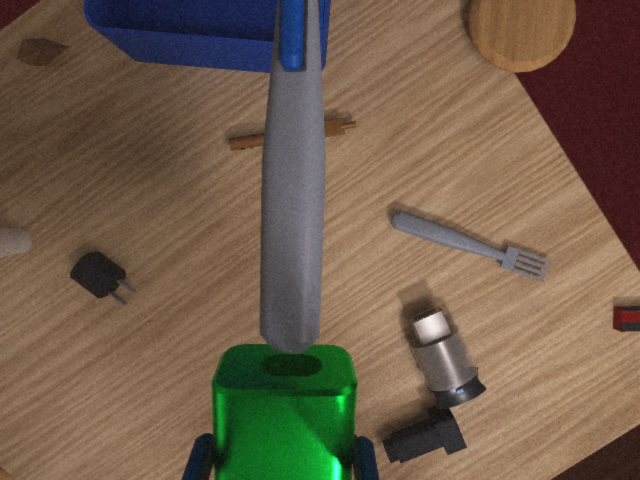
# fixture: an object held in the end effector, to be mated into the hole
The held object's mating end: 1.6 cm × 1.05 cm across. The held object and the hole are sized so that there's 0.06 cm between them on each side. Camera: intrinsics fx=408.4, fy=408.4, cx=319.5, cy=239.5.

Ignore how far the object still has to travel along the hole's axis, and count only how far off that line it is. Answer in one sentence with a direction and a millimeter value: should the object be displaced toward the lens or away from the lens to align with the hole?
It should be displaced 2.6 mm away from the lens.
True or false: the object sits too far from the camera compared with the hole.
False
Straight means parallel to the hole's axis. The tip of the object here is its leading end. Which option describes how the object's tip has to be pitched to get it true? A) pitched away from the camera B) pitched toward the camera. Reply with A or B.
A
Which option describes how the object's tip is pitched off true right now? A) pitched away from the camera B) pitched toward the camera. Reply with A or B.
B
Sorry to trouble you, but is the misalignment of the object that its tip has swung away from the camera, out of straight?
No
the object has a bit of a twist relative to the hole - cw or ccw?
cw
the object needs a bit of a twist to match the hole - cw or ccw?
ccw
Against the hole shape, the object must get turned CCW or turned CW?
CCW
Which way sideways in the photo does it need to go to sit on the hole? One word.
right
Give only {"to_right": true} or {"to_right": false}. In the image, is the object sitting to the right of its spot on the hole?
{"to_right": false}
